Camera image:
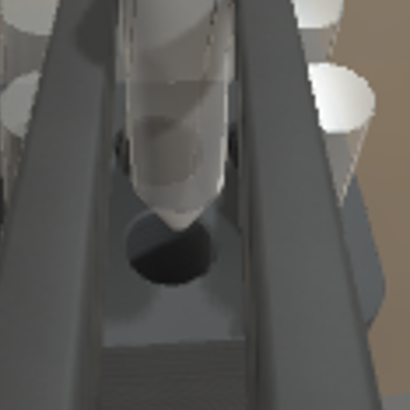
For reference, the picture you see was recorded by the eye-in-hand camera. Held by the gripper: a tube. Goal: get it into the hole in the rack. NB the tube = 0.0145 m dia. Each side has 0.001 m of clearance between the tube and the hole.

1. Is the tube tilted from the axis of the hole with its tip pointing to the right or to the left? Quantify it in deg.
5° right

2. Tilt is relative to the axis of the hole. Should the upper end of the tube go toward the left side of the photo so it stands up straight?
No

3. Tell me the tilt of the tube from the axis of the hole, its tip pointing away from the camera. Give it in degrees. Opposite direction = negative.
1

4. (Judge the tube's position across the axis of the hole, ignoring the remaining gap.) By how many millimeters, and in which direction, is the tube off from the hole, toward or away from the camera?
8 mm toward the camera

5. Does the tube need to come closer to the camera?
No.

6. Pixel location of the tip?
[178, 221]

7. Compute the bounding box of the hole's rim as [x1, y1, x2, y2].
[125, 209, 214, 282]

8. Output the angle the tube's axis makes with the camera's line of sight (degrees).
34

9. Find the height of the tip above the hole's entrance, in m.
0.020

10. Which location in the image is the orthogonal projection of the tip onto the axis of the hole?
[179, 182]

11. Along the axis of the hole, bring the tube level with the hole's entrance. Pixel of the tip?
[168, 281]

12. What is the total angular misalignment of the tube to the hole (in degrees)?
5
